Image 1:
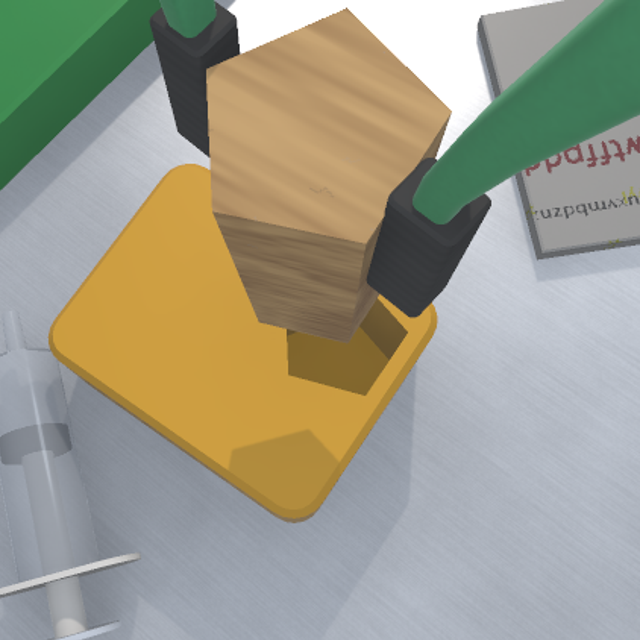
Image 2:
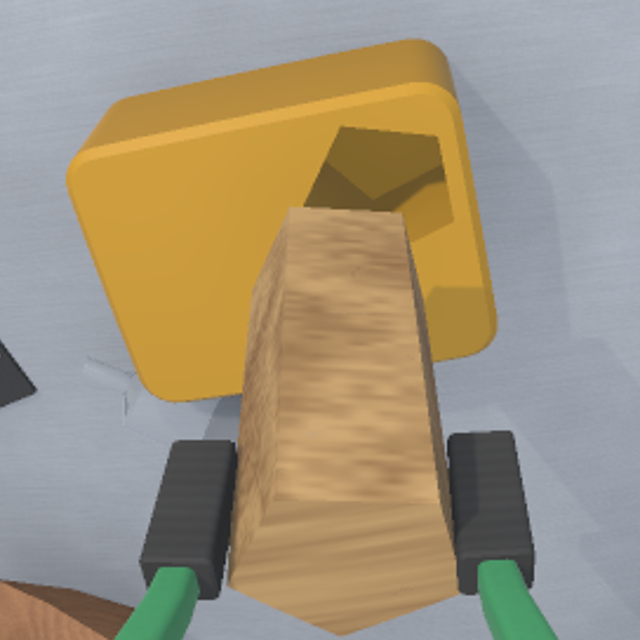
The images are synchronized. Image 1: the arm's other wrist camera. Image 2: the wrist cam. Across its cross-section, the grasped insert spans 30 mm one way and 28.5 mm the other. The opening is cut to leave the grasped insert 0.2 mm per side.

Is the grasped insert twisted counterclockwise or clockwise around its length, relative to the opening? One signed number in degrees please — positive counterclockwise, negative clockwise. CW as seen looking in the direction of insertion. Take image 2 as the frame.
+1

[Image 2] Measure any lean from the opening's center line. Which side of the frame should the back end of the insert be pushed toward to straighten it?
Left

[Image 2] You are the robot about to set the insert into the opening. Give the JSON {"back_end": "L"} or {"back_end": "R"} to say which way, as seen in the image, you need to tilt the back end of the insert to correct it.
{"back_end": "L"}

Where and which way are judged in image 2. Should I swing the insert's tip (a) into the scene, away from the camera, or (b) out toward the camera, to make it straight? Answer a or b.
a

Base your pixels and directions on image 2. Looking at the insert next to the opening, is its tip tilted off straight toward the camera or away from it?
Its tip is tilted off toward the camera.

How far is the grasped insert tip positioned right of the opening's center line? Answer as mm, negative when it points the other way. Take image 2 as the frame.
-7.3

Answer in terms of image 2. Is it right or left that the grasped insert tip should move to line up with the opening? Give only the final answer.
Right

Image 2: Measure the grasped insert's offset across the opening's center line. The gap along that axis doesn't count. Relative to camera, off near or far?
Far
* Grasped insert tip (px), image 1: (318, 273)
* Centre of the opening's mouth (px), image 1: (340, 335)
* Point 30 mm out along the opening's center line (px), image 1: (349, 291)
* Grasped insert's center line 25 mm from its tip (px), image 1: (317, 232)
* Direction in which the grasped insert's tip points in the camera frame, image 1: [0.16, 0.16, 0.97]
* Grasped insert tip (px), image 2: (340, 272)
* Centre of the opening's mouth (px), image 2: (381, 191)
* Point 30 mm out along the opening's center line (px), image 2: (383, 267)
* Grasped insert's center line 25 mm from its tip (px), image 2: (342, 369)
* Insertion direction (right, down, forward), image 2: [-0.01, -0.42, 0.91]
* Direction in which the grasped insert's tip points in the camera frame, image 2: [-0.06, -0.50, 0.86]
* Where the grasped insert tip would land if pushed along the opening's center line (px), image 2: (344, 198)
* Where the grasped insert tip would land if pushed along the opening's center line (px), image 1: (314, 318)
